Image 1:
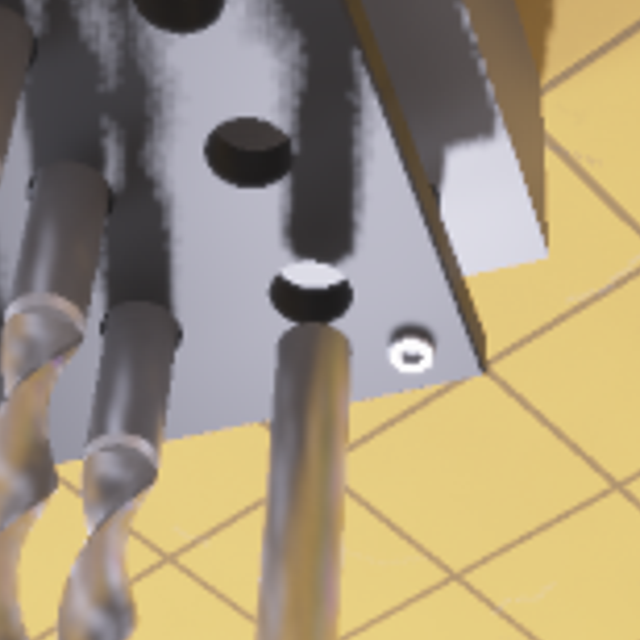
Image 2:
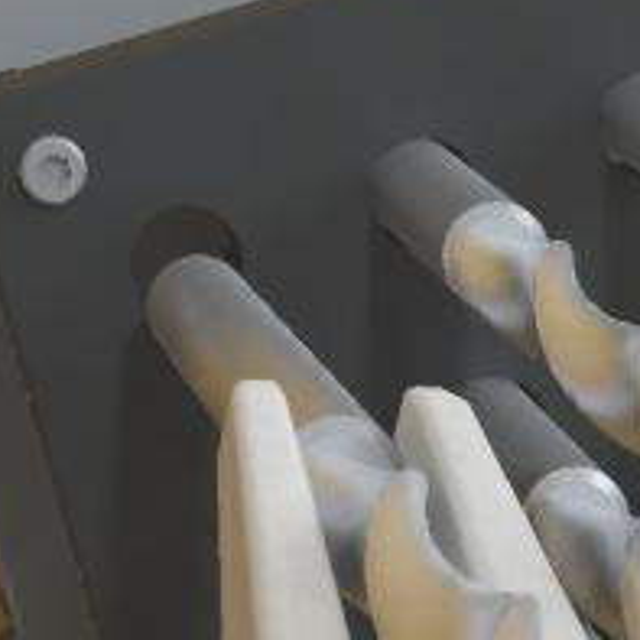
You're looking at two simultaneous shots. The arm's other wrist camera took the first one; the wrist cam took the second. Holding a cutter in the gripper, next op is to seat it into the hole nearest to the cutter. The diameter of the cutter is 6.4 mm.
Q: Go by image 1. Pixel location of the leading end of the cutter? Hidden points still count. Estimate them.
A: (315, 344)
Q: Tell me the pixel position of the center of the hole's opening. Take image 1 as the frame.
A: (310, 294)
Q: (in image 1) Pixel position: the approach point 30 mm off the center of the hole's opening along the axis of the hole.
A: (292, 550)
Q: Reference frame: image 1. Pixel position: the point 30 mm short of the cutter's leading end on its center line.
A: (297, 626)
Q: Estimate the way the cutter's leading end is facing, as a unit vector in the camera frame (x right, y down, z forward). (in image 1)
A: [0.02, -0.75, 0.66]
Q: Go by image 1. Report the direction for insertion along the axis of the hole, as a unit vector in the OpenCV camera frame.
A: [0.02, -0.72, 0.69]
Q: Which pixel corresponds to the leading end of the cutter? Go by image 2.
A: (196, 305)
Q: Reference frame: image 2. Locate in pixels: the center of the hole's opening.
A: (186, 262)
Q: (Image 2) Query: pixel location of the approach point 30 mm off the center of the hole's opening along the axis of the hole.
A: (291, 412)
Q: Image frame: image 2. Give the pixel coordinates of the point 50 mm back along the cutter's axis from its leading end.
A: (419, 580)
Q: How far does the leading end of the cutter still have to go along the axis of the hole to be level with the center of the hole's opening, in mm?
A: 7.2 mm
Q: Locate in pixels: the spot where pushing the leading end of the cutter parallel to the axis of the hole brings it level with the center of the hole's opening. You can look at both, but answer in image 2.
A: (175, 274)
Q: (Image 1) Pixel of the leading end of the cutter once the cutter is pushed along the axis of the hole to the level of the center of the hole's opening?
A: (318, 288)
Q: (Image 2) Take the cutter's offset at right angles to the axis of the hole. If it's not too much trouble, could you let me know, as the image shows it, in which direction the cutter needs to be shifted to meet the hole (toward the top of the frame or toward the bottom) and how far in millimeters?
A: Toward the top of the frame, 0.8 mm
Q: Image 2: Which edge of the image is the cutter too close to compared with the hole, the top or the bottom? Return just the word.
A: bottom
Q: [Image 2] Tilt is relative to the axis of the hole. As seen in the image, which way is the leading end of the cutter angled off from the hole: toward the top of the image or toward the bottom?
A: bottom
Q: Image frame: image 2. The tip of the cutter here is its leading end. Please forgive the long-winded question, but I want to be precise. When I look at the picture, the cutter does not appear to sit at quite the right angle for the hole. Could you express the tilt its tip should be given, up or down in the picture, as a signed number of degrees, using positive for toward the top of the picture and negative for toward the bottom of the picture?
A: +3°
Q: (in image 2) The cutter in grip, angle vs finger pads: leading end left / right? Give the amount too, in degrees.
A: 0°
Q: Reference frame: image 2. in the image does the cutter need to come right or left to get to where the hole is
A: right
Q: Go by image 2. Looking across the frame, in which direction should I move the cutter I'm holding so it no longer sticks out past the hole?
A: To the right.
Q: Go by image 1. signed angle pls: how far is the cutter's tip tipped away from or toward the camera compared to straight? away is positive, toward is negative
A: -3°
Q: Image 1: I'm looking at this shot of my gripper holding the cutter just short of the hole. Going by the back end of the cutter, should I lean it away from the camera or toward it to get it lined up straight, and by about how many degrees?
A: Toward the camera, 3°
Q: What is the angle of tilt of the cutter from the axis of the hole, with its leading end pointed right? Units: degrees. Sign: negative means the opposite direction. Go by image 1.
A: 0
